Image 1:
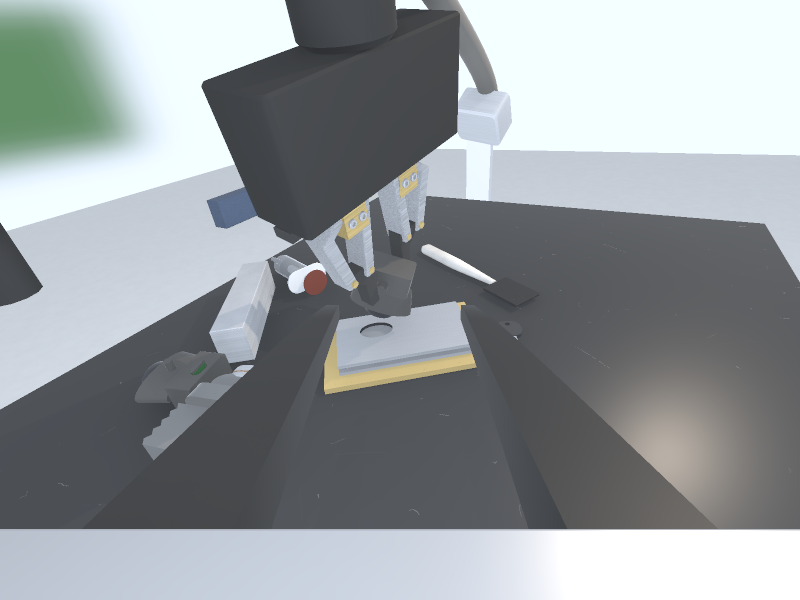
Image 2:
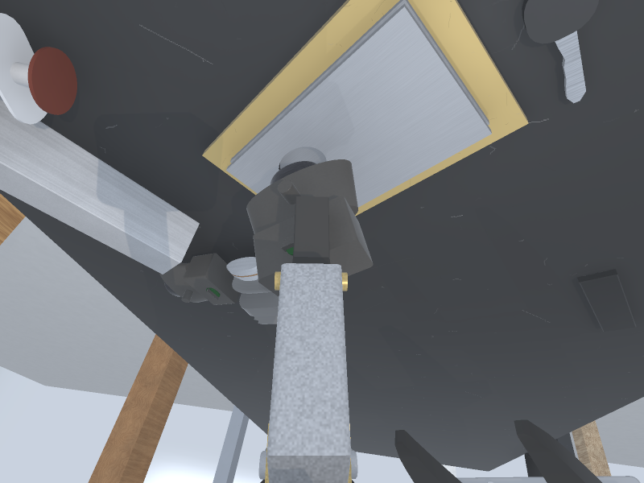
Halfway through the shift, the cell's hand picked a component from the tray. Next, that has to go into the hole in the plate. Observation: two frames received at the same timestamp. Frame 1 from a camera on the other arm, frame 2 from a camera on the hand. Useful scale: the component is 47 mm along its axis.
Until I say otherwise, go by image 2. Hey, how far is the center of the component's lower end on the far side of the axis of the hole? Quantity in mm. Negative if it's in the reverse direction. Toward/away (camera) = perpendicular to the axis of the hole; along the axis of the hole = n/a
-6.1
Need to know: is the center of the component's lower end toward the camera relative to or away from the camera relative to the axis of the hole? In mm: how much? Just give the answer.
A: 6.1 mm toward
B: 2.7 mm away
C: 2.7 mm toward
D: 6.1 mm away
A
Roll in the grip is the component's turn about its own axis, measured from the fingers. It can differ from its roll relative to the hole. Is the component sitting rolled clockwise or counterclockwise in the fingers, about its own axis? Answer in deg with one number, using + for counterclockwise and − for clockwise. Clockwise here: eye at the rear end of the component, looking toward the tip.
23
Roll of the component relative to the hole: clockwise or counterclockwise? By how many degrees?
Clockwise, 22°
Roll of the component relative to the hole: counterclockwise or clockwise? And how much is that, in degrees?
Clockwise, 22°
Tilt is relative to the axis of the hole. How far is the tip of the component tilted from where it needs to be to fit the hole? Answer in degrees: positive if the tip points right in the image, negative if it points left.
-20°
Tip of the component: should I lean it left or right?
Right.
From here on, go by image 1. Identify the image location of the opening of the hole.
(376, 329)
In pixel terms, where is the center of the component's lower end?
(379, 310)
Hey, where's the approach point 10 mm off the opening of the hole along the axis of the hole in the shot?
(374, 319)
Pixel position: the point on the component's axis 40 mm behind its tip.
(387, 271)
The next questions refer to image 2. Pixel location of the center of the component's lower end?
(295, 177)
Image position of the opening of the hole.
(302, 166)
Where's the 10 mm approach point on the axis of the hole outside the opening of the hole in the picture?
(298, 181)
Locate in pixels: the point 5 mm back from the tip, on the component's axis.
(297, 185)
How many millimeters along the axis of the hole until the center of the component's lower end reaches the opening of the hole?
14.3 mm
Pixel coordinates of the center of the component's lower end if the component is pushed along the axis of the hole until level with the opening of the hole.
(301, 155)
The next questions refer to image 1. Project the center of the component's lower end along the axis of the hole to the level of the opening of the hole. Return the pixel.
(381, 325)
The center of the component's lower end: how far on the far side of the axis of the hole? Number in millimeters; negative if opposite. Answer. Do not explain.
4.7
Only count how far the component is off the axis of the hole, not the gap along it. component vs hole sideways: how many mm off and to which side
4.2 mm, right
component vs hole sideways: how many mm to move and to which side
4.2 mm, left
